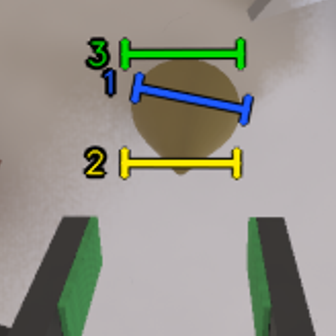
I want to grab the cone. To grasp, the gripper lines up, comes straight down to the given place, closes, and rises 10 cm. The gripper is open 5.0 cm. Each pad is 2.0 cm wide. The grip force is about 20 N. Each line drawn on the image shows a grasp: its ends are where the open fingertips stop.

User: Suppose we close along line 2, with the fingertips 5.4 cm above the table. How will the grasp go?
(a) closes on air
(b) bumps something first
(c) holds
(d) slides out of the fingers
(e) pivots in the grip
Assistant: c
